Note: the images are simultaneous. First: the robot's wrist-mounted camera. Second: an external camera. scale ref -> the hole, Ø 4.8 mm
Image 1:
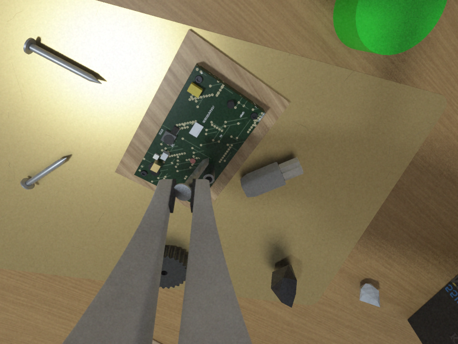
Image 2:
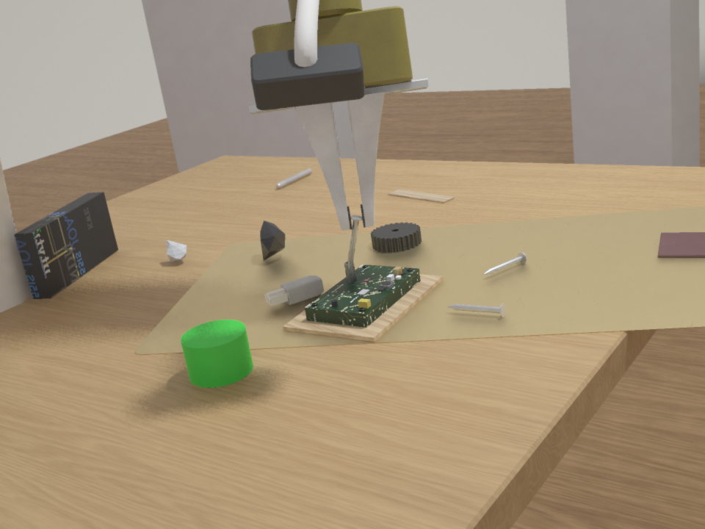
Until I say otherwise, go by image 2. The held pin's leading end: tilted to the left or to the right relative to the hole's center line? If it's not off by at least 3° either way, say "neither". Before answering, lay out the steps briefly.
Leading end at [349, 269]
30 mm back along its center line: [354, 232]
If it were straight, that would be at [343, 232]
The difference has a component of 10.7 px to the right
At about 1.33 px/mm, that's 10.7 / 1.33 = 8.0 mm
Its tail end leans asin(8.0 / 30) = 15° that way, so its leading end points to the left
Answer: Left

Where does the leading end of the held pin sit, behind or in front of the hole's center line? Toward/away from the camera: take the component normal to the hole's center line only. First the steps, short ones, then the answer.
Image 2: leading end at [349, 269], hole at [348, 262]
Image 1: leading end at [208, 158], hole at [208, 179]
Let g be the gap along the axis, d the offset away from image 2's camera, and s the offset to the right in image 2
s ≈ -0.5 mm
In image 2 it looks -5.2 mm out along the axis: 0.94 g + 0.34 d = -5.2
In image 1 it looks -13.4 mm out along the axis: 0.53 g + 0.85 d + 0.08 s = -13.4
Solving: g = 0.2 mm, d = -15.8 mm
Answer: In front

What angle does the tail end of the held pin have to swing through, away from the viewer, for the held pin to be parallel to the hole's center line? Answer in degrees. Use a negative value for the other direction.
3
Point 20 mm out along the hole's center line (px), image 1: [207, 197]
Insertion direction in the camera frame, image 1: [-0.04, -0.50, 0.87]
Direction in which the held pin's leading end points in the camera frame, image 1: [0.23, -0.44, 0.86]
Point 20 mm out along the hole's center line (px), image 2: [345, 238]
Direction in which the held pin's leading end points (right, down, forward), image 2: [-0.13, 0.92, 0.37]
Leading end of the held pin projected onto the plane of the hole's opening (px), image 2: [349, 269]
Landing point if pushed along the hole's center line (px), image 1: [208, 158]

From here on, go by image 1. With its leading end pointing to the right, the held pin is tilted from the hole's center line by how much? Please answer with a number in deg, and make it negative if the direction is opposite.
16
